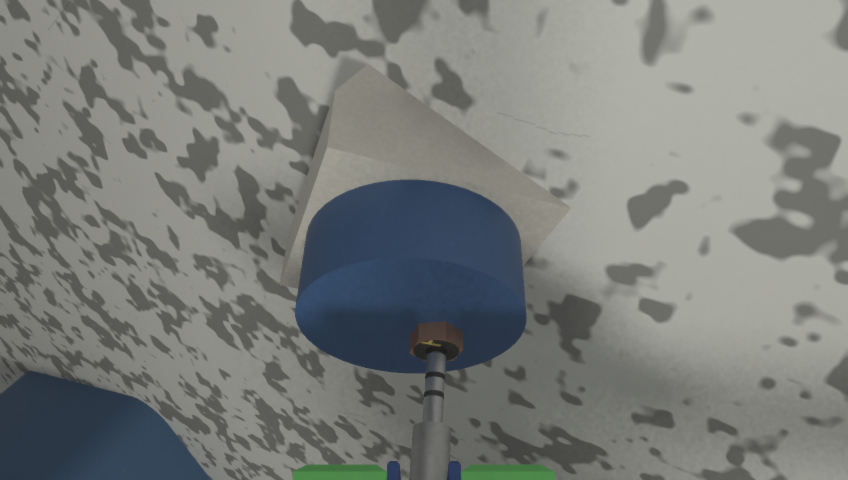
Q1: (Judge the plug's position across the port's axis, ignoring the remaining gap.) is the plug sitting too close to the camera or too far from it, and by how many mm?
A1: too close to the camera, 2 mm
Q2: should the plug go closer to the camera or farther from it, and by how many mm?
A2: farther from the camera, 2 mm
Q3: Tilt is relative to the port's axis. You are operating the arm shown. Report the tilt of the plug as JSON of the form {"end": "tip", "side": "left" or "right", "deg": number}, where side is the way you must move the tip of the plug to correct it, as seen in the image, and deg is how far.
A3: {"end": "tip", "side": "left", "deg": 2}
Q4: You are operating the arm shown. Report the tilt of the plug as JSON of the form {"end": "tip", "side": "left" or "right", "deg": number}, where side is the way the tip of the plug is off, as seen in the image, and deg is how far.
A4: {"end": "tip", "side": "right", "deg": 2}
